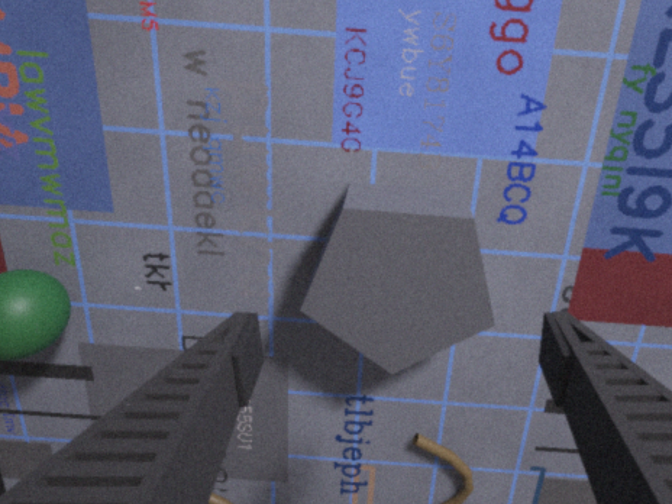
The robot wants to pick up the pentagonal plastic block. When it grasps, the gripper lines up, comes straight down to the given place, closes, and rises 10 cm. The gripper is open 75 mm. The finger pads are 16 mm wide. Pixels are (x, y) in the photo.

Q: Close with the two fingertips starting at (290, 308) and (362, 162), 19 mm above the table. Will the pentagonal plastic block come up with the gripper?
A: Yes
